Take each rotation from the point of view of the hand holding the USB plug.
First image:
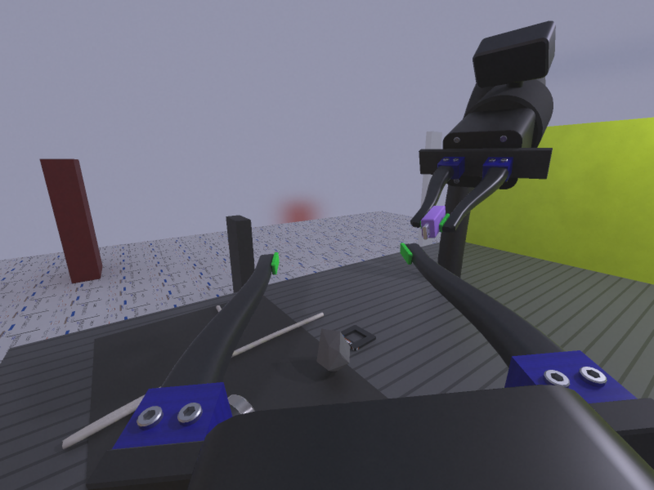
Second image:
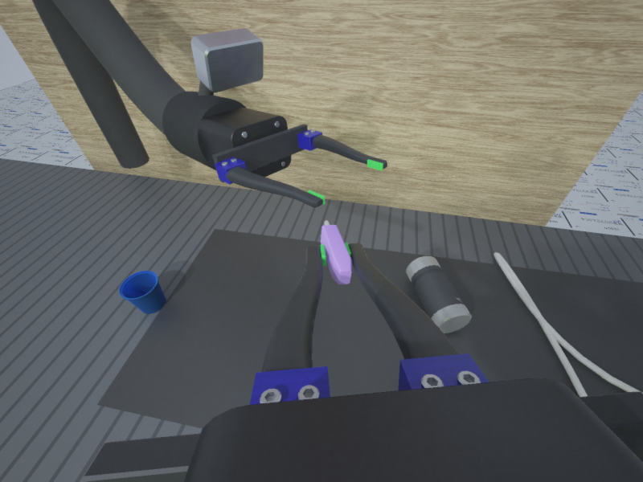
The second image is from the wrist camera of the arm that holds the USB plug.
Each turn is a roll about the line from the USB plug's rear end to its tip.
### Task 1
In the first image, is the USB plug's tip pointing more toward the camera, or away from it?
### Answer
toward
